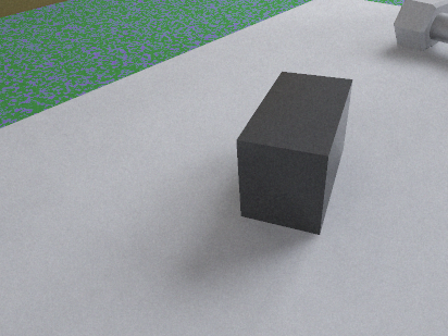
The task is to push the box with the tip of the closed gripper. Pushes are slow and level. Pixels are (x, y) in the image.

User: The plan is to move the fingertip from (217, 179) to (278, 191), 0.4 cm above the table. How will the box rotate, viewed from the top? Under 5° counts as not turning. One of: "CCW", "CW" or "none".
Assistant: CCW
